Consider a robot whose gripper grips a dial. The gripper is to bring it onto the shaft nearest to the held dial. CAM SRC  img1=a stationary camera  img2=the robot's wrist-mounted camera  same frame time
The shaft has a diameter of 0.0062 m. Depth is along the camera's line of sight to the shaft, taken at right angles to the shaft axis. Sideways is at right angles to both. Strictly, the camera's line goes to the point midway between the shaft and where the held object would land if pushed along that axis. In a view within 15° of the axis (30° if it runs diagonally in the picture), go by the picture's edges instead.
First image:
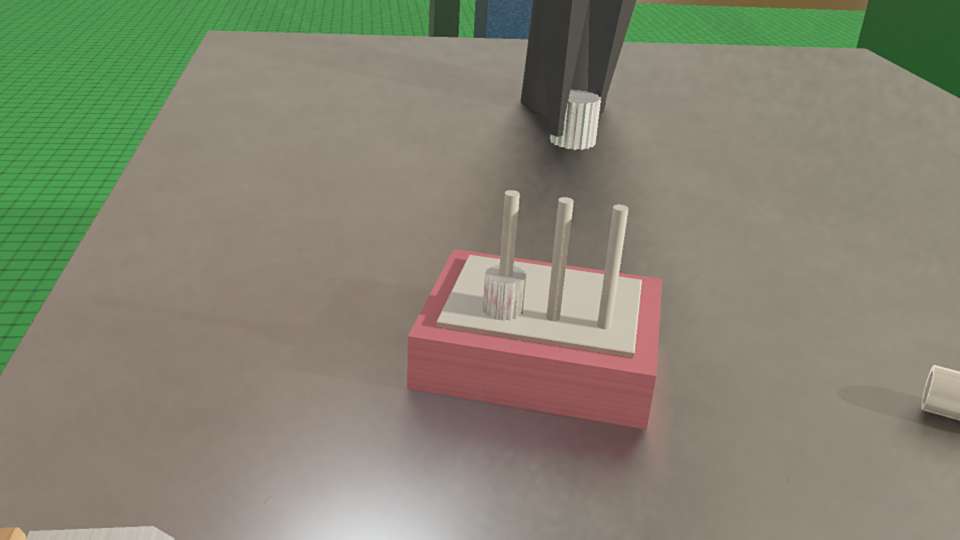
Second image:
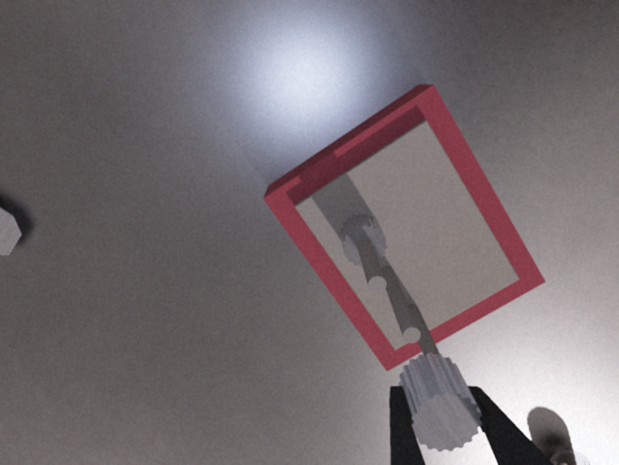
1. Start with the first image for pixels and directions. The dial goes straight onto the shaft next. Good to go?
Yes. It's lined up and straight, so slide it straight on.
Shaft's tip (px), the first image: [566, 200]
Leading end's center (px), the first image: [572, 141]
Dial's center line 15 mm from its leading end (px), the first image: [576, 105]
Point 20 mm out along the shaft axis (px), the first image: [570, 155]
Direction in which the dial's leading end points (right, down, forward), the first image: [-0.06, 0.88, 0.47]
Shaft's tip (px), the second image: [411, 335]
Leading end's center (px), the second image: [429, 380]
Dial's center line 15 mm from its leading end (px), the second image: [442, 413]
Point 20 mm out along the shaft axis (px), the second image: [424, 368]
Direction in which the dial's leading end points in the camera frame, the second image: [0.00, -0.30, 0.95]
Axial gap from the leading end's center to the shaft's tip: 26.3 mm
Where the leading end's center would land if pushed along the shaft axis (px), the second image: [411, 335]
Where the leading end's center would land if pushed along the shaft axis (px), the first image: [566, 200]
